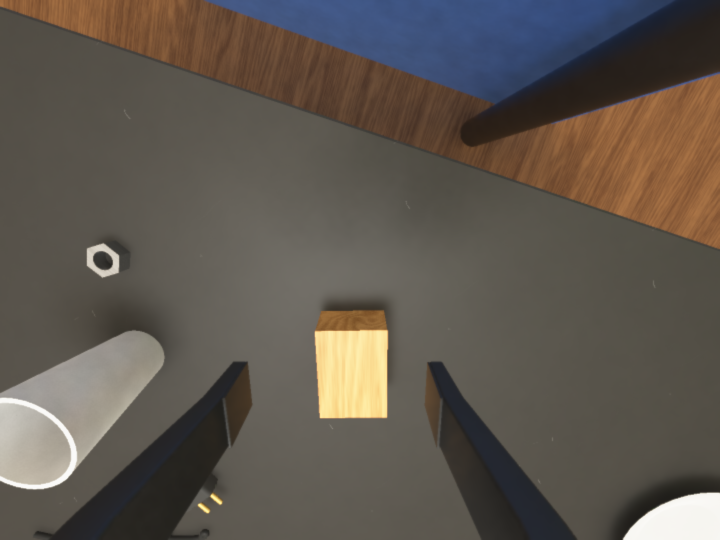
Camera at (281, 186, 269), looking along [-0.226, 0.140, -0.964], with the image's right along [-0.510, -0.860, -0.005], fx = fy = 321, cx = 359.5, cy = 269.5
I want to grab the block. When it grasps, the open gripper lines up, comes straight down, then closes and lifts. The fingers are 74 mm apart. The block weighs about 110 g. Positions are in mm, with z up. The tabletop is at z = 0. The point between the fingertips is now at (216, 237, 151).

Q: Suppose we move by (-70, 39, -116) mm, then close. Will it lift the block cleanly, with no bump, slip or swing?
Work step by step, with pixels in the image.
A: Open fingertips: (308, 383) and (396, 383)
Their height above the table: 35 mm
Way in: clear.
The fingers overlap it by 5 mm from their tips.
Width at the pads: 56 mm
Once gripped, the pads press on it head-on.
Weight: about 110 g
Center of mass: (352, 362), 11 mm horizontally from the middle of where it's gripped
The pads can hold that.
Answer: Yes.

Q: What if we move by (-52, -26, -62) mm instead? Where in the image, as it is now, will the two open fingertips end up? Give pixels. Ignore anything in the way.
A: (364, 367) and (481, 367)

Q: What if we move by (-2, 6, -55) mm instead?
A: (274, 334) and (399, 334)

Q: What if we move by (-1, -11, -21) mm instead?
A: (284, 348) and (438, 348)

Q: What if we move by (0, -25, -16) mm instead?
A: (305, 338) and (467, 339)
